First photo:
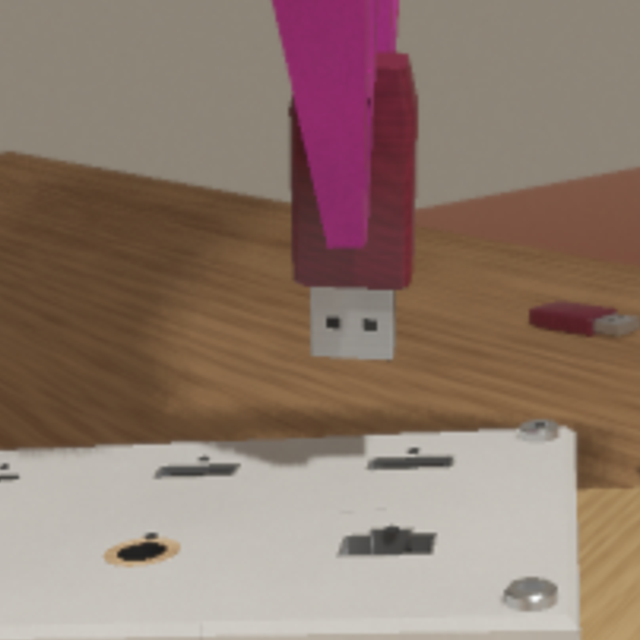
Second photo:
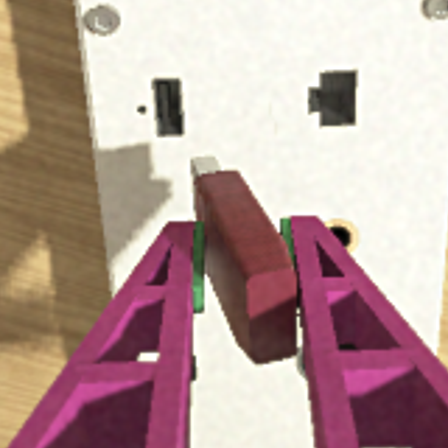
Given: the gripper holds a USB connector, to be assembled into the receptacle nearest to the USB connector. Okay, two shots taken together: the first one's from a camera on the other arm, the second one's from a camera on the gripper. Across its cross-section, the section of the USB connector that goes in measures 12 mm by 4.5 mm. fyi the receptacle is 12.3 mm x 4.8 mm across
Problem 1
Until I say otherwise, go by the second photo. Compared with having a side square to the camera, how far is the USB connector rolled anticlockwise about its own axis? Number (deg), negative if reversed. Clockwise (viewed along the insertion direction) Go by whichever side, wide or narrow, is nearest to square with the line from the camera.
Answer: -21

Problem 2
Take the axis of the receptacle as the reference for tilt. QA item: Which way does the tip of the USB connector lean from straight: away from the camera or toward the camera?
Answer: The tip leans 8° away from the camera.

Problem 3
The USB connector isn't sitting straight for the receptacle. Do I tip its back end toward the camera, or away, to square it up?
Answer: Away

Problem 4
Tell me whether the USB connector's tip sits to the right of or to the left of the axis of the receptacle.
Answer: Right

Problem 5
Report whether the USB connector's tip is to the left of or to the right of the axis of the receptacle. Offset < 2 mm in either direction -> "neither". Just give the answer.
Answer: Right

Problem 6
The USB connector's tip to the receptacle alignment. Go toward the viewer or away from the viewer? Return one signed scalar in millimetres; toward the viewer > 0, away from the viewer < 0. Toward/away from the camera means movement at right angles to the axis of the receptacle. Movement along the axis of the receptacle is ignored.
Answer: 6

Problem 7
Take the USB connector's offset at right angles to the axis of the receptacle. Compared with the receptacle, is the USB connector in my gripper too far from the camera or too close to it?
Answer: It's too far from the camera.

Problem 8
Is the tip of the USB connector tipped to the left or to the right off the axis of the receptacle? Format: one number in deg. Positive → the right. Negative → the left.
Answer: -12

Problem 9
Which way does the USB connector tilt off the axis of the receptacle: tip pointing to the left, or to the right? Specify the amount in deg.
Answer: Left, 12°
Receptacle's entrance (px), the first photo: (410,462)
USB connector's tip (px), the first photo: (353,351)
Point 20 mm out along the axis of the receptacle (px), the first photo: (401,337)
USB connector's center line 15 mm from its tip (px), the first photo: (353,257)
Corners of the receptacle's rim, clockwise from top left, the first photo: (373,459), (451,456), (449,466), (369,469)
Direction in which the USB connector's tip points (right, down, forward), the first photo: [0.02, 0.82, 0.57]
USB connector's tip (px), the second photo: (204,186)
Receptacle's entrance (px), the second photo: (168,107)
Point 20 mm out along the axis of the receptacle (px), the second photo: (164,157)
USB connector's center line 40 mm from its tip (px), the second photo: (266,305)
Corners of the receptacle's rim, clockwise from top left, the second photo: (154,80), (178,78), (182,134), (159,135)
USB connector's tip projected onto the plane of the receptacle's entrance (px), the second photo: (203,134)
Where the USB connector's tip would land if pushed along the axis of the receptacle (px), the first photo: (363,478)

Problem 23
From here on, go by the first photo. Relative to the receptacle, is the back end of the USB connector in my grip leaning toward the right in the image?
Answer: Yes

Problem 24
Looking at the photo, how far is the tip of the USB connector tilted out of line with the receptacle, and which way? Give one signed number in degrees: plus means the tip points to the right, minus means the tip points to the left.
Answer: -5°
